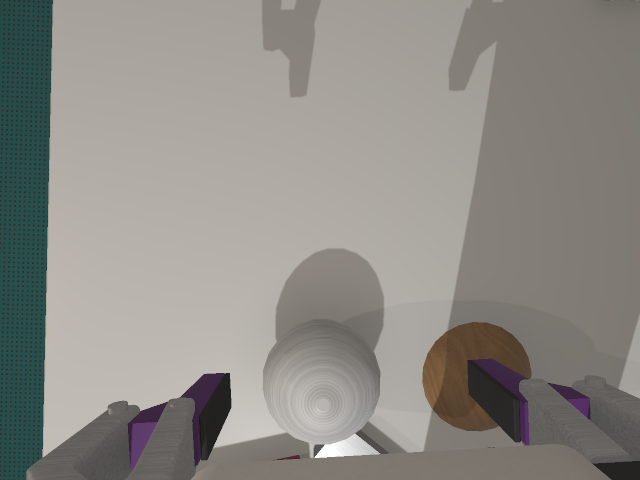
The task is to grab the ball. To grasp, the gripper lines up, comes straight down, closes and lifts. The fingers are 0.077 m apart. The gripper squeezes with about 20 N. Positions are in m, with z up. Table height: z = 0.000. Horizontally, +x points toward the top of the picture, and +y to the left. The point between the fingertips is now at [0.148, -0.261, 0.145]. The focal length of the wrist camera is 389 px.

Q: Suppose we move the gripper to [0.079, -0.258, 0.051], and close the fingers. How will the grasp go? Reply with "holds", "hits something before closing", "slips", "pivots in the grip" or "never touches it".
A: slips

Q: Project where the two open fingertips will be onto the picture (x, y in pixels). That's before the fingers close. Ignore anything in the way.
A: [260, 443] and [395, 435]

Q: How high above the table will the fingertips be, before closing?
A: 0.051 m

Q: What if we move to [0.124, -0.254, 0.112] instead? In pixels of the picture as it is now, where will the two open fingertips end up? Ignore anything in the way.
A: [232, 415] and [420, 405]

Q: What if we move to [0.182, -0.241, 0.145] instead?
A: [167, 283] and [407, 271]

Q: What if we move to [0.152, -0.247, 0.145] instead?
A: [186, 378] and [424, 365]

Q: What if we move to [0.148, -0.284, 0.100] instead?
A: [304, 348] and [478, 339]

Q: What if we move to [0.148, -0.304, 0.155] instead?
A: [368, 403] and [622, 389]

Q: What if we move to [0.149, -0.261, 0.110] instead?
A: [248, 353] and [434, 344]

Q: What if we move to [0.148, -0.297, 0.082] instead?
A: [332, 336] and [489, 328]

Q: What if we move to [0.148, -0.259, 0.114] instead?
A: [242, 358] and [432, 348]
